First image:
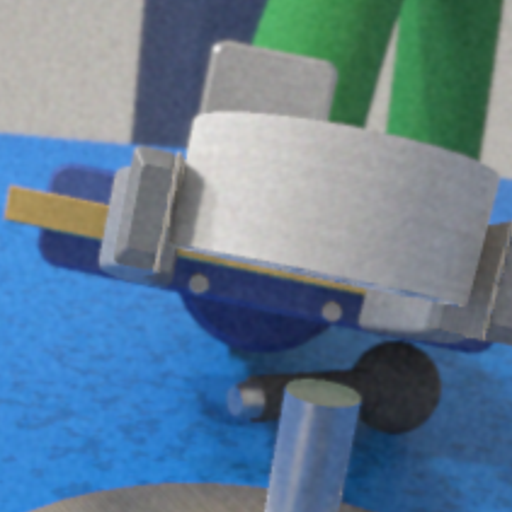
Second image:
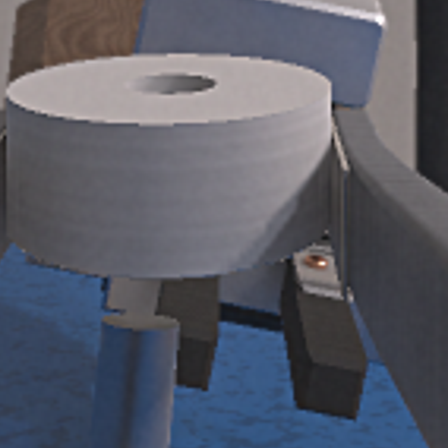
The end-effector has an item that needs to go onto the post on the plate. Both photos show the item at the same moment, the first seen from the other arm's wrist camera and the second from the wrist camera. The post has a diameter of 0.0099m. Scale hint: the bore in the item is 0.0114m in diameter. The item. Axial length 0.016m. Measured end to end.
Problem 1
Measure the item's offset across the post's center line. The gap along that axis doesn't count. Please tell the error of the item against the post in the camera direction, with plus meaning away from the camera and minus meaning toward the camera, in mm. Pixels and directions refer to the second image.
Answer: -7.3 mm
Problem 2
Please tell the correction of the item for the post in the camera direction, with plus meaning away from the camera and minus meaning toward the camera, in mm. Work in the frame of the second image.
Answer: +7.3 mm
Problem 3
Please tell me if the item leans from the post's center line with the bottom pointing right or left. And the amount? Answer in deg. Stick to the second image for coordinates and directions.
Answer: Right, 5.2 deg
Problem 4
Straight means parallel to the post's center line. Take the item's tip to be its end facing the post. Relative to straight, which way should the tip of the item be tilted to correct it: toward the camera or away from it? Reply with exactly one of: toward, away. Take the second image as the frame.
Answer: toward
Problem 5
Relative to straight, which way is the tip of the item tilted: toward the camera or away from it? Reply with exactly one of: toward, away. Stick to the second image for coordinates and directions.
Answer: away
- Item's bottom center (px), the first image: (315, 276)
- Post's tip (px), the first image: (323, 392)
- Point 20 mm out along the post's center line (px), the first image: (351, 242)
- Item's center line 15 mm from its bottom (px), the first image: (341, 162)
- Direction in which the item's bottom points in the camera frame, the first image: [-0.20, 0.96, 0.17]
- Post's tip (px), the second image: (140, 321)
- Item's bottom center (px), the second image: (170, 216)
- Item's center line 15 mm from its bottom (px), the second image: (170, 94)
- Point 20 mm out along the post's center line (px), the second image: (155, 158)
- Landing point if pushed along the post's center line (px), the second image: (160, 335)
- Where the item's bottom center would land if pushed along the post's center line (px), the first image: (298, 372)
